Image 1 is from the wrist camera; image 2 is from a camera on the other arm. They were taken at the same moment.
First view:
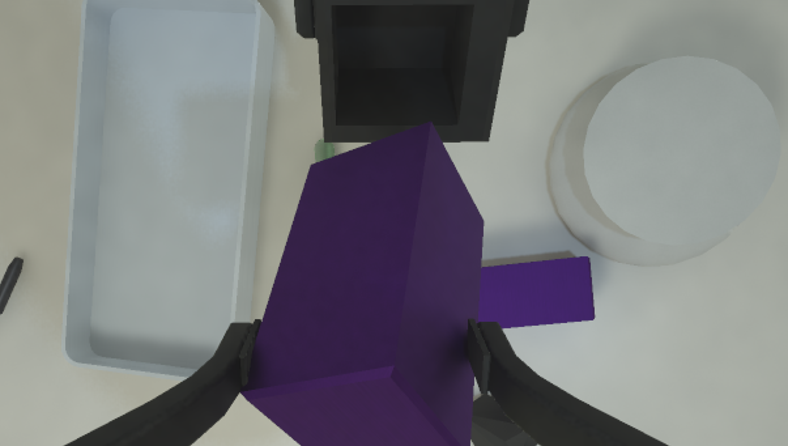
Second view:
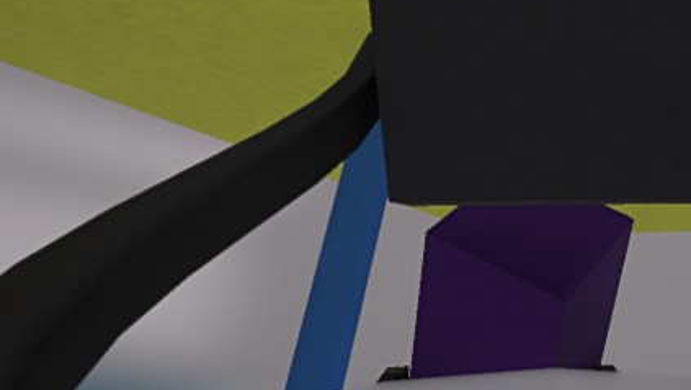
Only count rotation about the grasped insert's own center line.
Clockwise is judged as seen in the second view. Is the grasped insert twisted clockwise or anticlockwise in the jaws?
clockwise

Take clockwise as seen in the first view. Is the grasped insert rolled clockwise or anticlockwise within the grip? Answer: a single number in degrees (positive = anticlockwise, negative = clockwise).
+29

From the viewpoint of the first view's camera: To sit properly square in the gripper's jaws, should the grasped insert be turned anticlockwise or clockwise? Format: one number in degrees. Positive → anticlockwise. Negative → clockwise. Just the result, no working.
-29
